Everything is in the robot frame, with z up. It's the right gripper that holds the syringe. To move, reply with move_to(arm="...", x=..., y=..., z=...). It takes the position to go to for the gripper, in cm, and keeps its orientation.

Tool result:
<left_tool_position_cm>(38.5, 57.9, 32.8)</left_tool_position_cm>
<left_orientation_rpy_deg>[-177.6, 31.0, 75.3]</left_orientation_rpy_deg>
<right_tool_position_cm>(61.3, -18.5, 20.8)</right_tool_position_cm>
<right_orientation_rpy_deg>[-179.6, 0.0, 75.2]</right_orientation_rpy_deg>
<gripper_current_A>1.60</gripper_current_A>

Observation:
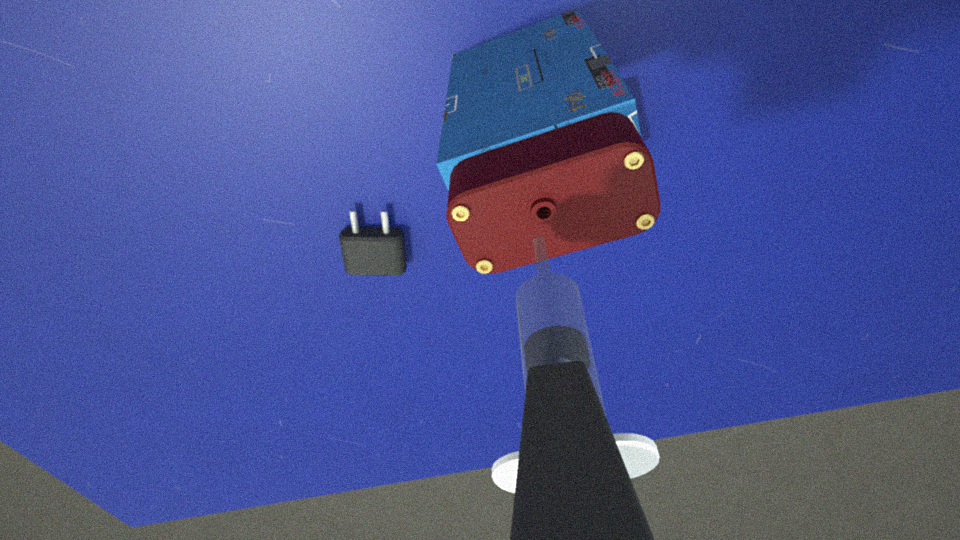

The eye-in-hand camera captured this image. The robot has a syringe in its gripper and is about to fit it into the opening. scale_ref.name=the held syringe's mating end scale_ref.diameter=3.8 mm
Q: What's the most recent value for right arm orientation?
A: [-179.6, 0.0, 75.2]
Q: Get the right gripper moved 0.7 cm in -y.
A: move_to(arm="right", x=61.3, y=-19.2, z=20.8)
